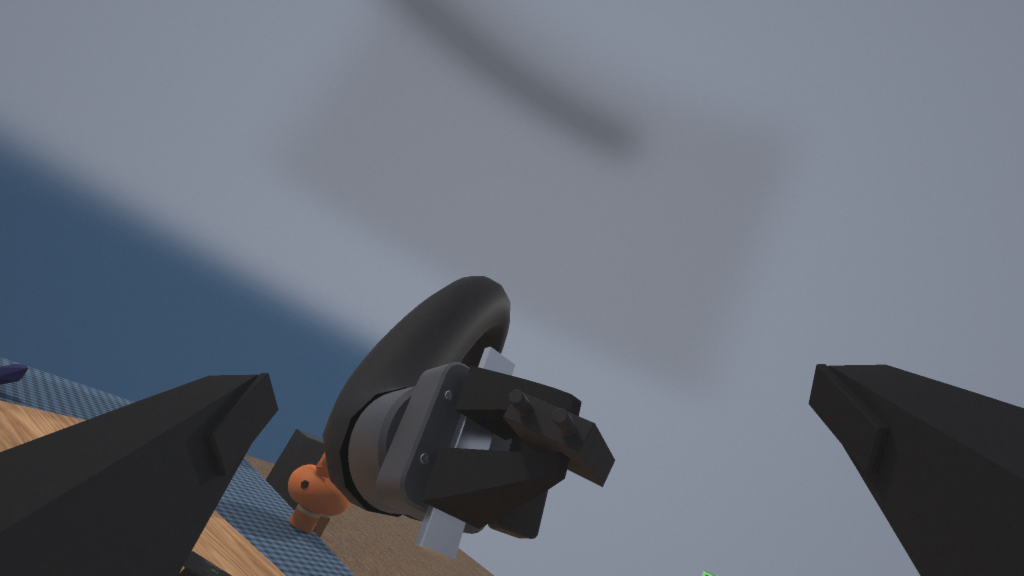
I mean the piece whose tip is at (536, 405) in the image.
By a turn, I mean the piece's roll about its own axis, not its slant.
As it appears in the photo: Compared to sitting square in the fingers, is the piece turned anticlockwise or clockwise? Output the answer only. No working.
Clockwise
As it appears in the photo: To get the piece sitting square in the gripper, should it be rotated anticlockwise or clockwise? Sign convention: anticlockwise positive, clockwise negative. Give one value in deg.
16
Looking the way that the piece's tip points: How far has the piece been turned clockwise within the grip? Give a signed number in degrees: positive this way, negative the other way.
-16
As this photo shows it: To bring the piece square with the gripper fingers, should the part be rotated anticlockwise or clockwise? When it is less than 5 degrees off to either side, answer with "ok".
Anticlockwise
